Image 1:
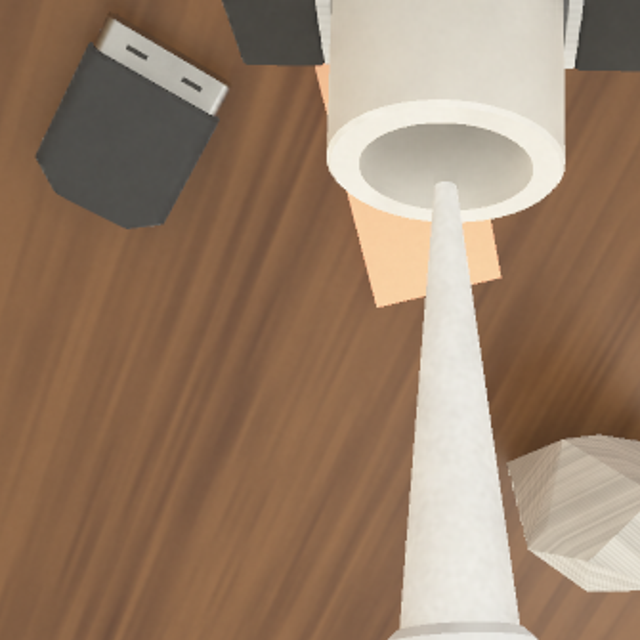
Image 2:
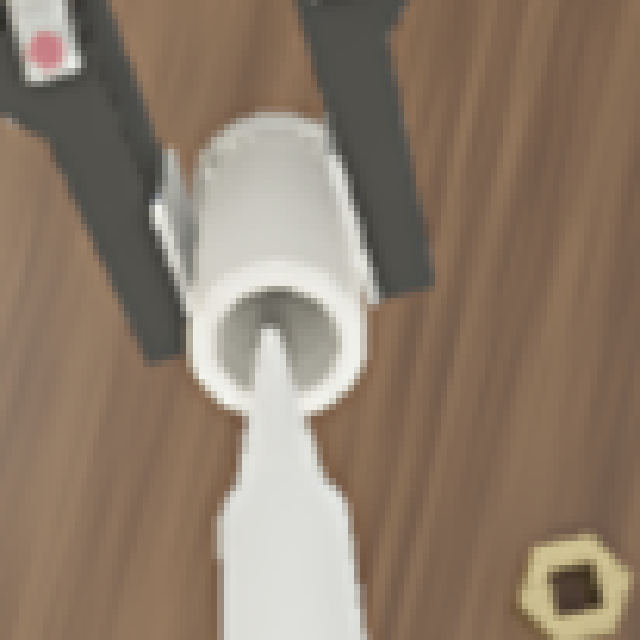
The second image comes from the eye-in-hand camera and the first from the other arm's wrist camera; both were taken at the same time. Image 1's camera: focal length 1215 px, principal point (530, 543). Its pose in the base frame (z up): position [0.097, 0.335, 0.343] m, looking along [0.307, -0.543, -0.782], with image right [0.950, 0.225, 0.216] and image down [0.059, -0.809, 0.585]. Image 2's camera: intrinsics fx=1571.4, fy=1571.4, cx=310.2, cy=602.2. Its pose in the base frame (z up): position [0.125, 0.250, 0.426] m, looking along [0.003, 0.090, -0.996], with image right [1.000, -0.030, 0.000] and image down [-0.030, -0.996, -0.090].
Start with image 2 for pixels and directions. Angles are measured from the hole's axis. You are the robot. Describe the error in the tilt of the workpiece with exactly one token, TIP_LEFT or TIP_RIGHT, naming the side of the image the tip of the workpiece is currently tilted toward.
TIP_LEFT
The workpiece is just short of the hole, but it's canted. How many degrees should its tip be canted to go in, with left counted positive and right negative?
-2.1°
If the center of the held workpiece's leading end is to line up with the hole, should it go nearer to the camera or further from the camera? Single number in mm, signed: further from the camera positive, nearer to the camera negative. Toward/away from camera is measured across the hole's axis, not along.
3
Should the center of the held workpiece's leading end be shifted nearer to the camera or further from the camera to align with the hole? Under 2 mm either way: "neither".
Further
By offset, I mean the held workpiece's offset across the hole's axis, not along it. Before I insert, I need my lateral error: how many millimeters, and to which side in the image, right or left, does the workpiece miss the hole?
1 mm, left
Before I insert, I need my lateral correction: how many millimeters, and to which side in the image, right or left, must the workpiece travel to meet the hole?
1 mm, right
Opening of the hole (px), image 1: (446, 169)
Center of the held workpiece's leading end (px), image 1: (445, 187)
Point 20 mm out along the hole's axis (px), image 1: (444, 375)
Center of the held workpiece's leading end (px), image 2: (269, 335)
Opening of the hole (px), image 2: (277, 344)
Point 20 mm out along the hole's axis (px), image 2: (277, 428)
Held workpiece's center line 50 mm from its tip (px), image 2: (288, 574)
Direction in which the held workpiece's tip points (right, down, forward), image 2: [-0.06, -0.60, 0.80]
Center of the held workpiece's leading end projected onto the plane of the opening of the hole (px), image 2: (269, 322)
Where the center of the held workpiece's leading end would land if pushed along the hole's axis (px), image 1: (445, 151)
